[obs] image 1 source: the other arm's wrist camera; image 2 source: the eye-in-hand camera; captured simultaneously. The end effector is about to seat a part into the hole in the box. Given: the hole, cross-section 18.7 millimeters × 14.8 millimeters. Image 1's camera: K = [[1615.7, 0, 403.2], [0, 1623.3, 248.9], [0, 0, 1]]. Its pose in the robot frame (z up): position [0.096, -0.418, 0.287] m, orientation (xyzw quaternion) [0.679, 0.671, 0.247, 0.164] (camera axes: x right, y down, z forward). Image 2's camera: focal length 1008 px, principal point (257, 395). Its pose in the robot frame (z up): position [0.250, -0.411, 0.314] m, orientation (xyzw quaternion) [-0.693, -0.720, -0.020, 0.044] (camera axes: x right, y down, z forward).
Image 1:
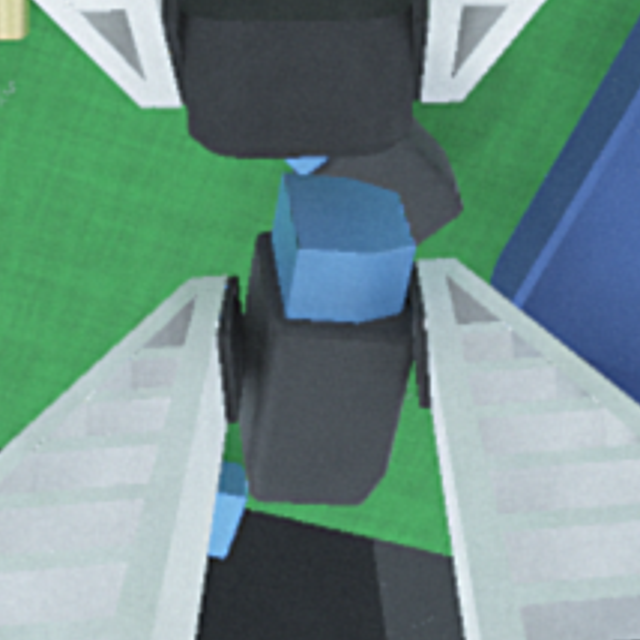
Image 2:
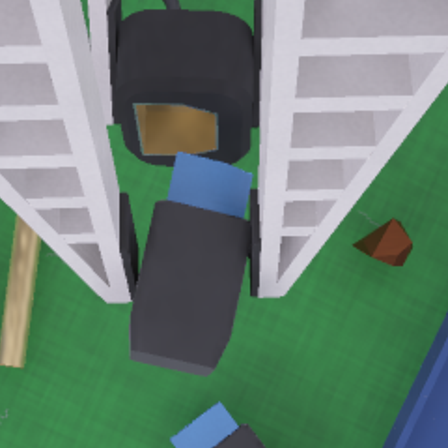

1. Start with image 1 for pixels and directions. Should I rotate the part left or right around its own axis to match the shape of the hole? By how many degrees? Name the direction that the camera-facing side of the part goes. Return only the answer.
Left, 8°

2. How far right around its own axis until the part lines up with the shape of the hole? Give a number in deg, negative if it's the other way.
-8

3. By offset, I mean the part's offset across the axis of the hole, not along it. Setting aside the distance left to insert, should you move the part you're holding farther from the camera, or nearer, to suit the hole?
Farther

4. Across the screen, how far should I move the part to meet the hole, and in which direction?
7.0 mm to the left

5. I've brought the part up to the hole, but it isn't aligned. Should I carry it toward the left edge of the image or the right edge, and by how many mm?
The left edge, 7.0 mm

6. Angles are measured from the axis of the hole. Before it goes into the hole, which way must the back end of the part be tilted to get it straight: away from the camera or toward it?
The back end must be tilted 11° toward the camera.

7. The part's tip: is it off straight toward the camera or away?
Toward, by 11°.
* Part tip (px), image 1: (349, 213)
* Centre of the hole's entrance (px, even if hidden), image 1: (289, 123)
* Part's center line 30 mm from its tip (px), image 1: (309, 411)
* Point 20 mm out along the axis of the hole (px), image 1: (293, 278)
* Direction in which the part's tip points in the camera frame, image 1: [0.19, -0.84, -0.50]
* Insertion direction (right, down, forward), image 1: [0.00, -0.94, -0.35]
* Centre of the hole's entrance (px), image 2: (177, 131)
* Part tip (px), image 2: (211, 174)
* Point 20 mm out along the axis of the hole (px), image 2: (174, 225)
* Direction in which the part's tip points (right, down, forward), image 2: [0.20, -0.98, 0.08]
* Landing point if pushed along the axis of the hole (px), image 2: (213, 124)
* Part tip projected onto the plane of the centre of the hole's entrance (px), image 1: (347, 129)
